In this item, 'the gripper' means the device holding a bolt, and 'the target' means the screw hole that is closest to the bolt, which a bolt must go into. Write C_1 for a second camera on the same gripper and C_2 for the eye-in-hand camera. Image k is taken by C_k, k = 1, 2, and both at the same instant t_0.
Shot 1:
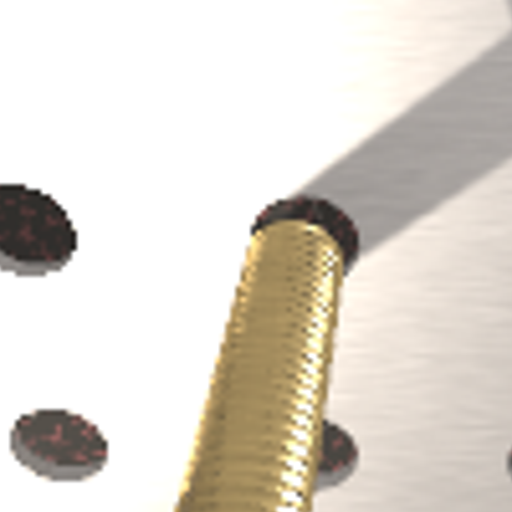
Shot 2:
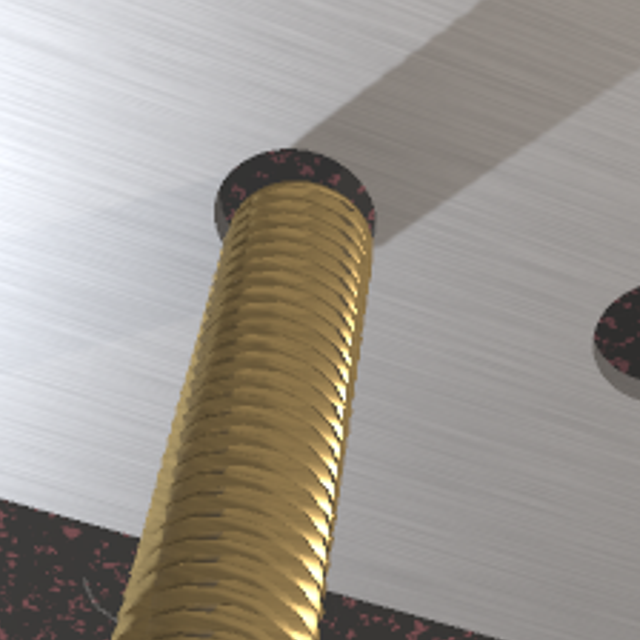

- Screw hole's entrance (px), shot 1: (305, 243)
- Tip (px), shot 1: (295, 261)
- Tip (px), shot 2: (301, 240)
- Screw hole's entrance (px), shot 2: (295, 219)
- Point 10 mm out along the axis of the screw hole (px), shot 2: (280, 286)
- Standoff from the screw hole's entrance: 3.4 mm
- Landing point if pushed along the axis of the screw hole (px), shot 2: (305, 218)
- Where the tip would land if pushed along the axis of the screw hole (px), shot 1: (298, 246)
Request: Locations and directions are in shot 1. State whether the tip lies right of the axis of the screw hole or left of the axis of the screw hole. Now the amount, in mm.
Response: Left, 0.7 mm
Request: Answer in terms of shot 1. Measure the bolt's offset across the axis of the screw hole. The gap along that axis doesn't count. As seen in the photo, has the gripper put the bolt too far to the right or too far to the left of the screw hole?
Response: It has put it too far to the left.
